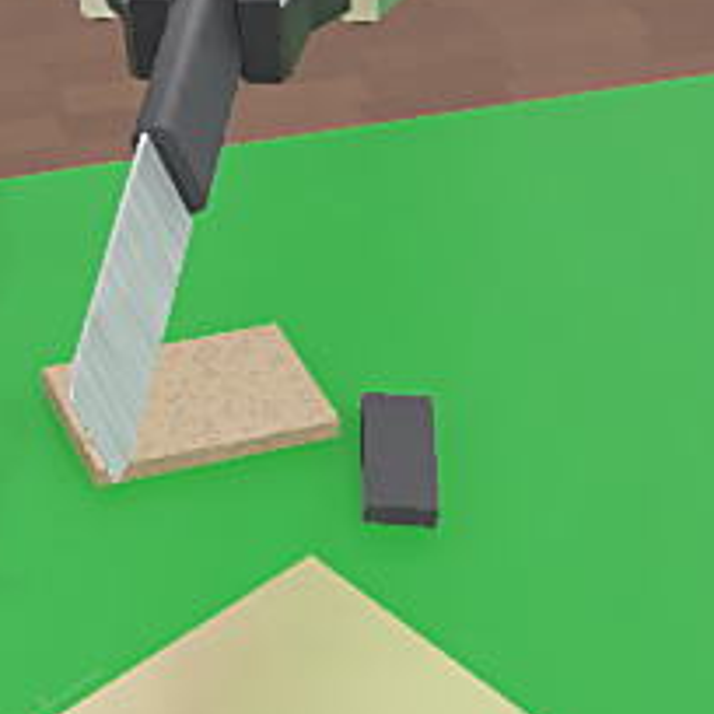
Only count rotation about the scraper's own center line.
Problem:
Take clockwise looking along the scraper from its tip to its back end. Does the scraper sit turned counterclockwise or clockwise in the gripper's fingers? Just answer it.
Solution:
counterclockwise
